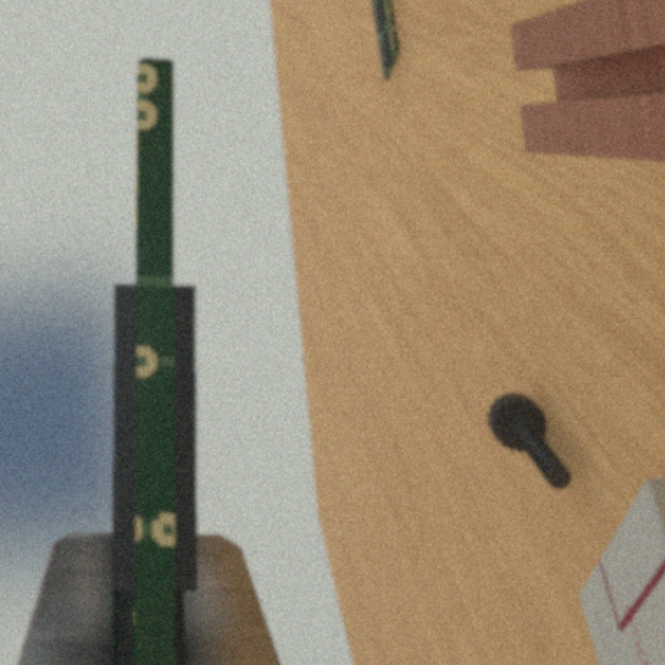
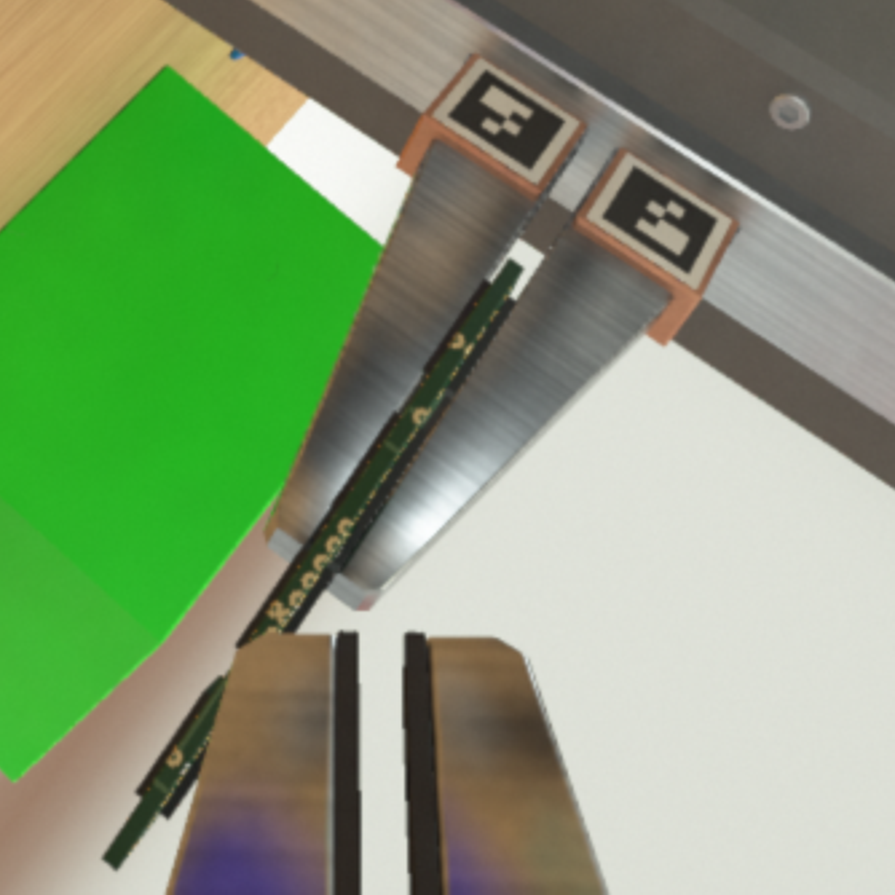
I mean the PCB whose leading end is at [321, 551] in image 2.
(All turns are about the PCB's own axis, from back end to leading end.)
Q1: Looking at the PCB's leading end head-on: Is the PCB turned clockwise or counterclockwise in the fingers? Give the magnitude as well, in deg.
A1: clockwise, 1 degree
